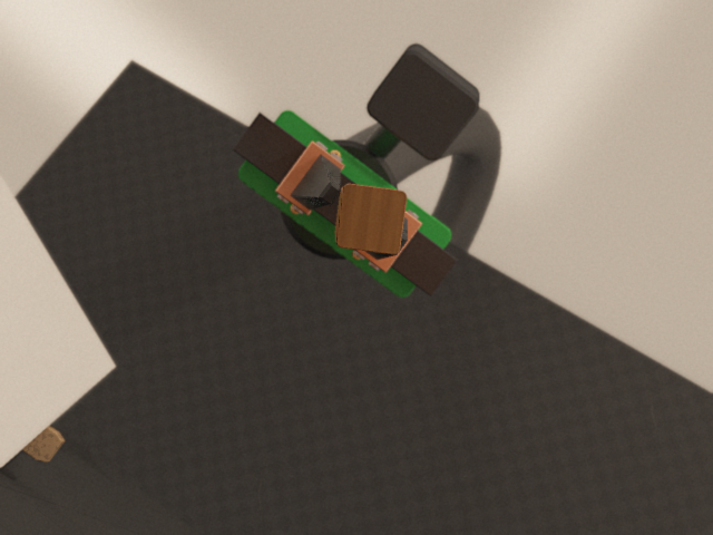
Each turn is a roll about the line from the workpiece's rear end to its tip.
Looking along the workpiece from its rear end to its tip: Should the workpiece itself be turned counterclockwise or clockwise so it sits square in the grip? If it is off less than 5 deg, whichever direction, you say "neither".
counterclockwise

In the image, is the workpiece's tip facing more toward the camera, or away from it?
toward
